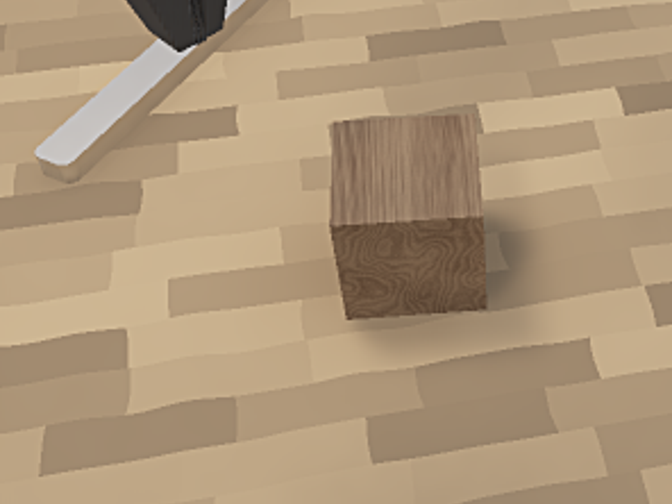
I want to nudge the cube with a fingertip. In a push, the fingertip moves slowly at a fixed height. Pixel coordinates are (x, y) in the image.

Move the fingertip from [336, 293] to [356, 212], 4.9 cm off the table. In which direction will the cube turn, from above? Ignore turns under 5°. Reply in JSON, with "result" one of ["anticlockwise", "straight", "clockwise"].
{"result": "clockwise"}
